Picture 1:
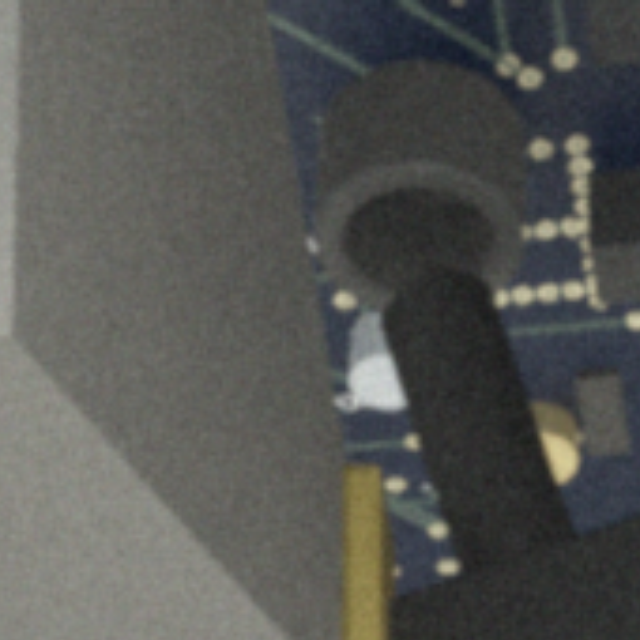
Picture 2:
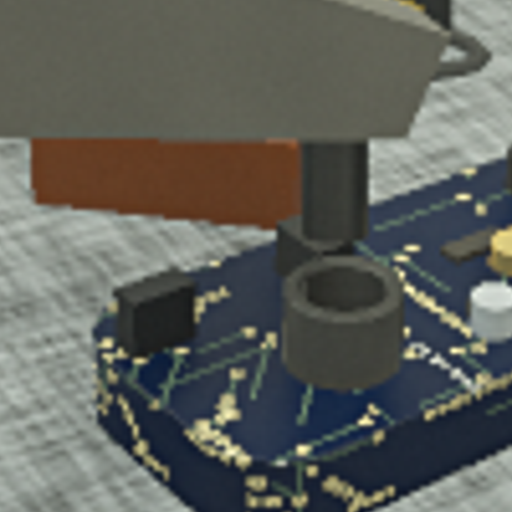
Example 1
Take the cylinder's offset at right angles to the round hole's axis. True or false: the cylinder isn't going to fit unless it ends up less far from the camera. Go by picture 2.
True

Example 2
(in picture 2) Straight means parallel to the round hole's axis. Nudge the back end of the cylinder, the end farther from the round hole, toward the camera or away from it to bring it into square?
Toward the camera

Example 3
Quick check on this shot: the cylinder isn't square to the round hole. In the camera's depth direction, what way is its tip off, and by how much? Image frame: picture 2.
Toward the camera, 18°

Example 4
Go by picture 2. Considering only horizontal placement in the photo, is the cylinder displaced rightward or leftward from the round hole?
It's displaced leftward.

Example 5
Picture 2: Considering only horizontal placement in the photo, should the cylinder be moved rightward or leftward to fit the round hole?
It should be moved rightward.
